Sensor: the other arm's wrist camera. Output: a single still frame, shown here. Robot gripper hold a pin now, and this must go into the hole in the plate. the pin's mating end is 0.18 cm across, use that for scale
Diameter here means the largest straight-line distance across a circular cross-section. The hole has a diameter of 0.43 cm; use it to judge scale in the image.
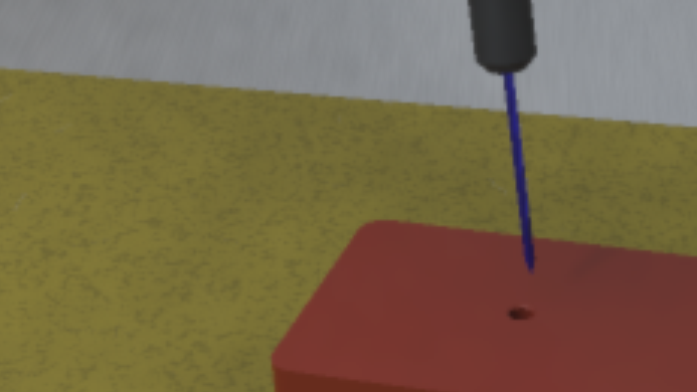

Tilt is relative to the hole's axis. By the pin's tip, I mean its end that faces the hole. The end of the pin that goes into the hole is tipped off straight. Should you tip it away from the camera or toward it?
away

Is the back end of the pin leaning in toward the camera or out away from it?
away

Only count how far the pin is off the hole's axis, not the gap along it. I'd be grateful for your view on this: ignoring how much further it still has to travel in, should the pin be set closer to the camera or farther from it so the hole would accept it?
closer

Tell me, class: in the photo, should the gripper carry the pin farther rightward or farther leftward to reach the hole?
It should carry it farther leftward.

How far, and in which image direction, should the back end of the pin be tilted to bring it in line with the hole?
5° to the right

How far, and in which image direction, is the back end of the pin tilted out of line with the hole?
5° to the left

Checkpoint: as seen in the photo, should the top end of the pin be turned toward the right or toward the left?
right
